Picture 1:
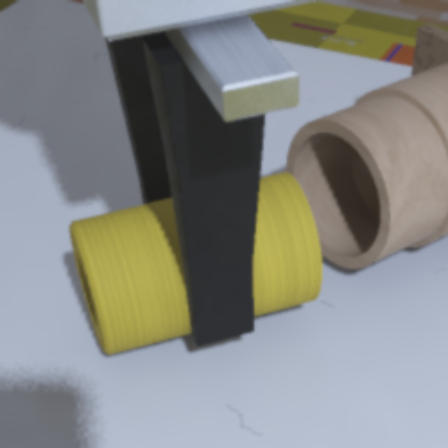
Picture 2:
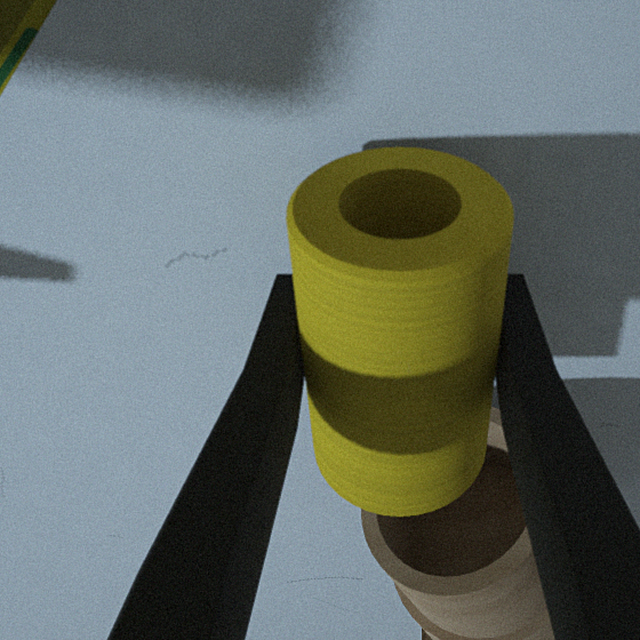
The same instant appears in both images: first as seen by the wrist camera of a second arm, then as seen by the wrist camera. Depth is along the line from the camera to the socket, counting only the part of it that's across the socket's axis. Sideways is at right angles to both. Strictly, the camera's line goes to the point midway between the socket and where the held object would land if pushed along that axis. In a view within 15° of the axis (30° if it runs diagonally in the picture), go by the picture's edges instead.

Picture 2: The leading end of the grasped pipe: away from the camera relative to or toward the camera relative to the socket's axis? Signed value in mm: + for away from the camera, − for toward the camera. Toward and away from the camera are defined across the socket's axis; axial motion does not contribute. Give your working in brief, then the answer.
Picture 2: tip at (399, 436), socket at (453, 490)
Picture 1: tip at (297, 237), socket at (335, 196)
Let g be the gap along the axis, d the offset away from picture 2's camera, and s the offset to the right in picture 2
s ≈ -3.2 mm
In picture 2 it looks 13.7 mm out along the axis: 0.52 g + 0.85 d + 0.02 s = 13.7
In picture 1 it looks 12.8 mm out along the axis: 0.79 g + 0.14 d + 0.6 s = 12.8
Solving: g = 17.7 mm, d = 5.4 mm
Answer: 5.4
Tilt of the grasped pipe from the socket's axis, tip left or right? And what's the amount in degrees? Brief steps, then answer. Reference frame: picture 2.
Tip at (399, 436)
50 mm back along its center line: (399, 232)
If it were straight, that would be at (287, 264)
The difference has a component of 111.3 px right
At about 6.62 px/mm, that's 111.3 / 6.62 = 16.8 mm
Its rear end leans asin(16.8 / 50) = 20° that way, so its tip points left
Answer: left, 20 degrees
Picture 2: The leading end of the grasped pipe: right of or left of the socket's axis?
left
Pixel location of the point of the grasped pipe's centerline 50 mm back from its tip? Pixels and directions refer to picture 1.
(109, 284)
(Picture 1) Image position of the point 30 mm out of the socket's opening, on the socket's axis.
(248, 233)
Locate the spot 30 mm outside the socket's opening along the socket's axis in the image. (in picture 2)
(404, 411)
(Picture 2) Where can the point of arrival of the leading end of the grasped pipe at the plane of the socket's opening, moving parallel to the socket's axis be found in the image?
(428, 480)
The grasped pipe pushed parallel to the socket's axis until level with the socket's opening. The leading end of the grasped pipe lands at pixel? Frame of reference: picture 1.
(347, 215)
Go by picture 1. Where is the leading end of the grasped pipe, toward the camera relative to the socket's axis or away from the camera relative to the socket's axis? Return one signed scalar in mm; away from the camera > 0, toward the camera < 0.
-1.8
